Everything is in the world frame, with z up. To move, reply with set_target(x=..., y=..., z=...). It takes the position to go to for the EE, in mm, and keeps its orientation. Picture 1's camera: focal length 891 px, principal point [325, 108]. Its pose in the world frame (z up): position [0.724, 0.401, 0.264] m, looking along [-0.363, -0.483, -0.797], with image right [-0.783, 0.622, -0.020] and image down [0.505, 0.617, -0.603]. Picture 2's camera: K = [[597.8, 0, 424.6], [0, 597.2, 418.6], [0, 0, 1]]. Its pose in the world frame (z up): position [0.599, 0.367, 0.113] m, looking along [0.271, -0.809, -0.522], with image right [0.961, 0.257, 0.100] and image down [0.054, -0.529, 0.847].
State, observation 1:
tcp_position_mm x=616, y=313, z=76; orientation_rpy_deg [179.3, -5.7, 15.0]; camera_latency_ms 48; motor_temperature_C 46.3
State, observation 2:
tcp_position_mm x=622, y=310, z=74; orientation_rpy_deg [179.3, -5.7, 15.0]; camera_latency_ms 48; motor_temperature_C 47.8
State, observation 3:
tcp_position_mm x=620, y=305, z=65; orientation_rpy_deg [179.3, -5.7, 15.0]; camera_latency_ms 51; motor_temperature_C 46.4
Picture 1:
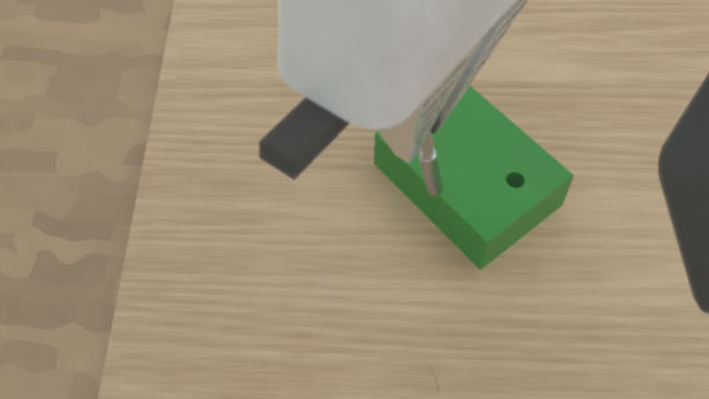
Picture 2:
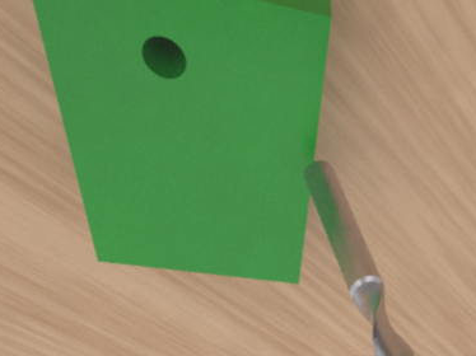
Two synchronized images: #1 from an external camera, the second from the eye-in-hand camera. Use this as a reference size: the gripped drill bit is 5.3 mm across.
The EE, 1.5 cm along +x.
set_target(x=635, y=305, z=65)
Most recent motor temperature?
46.4 C
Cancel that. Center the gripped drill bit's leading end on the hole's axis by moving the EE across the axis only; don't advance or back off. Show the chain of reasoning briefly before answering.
Now at x=620, y=305, z=65
Move by x=-24, y=13, z=0
x: 620 - 24 = 596
y: 305 + 13 = 318
z: 65 + 0 = 65
So: set_target(x=596, y=318, z=65)
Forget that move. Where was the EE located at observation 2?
x=622, y=310, z=74
